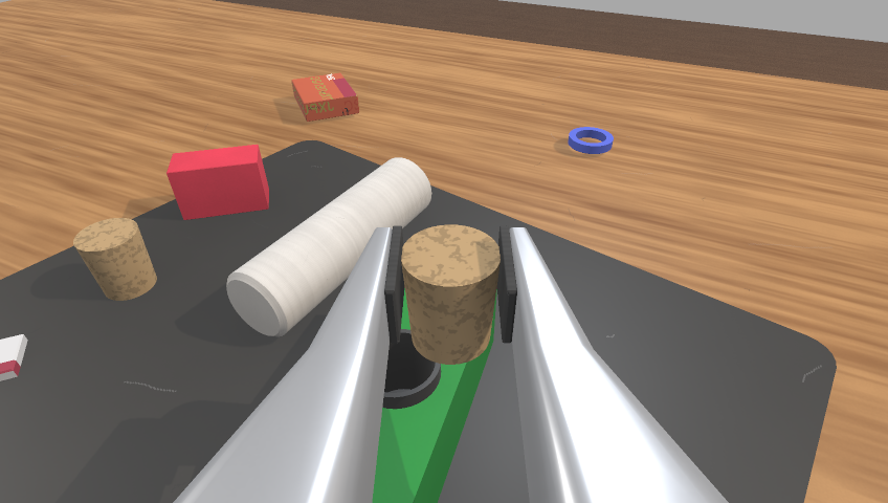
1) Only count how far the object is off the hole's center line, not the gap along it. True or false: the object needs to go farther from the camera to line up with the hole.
True
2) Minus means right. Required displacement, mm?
15.3 mm
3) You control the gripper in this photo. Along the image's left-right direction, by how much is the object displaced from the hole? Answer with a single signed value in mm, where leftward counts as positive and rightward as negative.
-15.3 mm
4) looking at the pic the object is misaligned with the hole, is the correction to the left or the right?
to the left
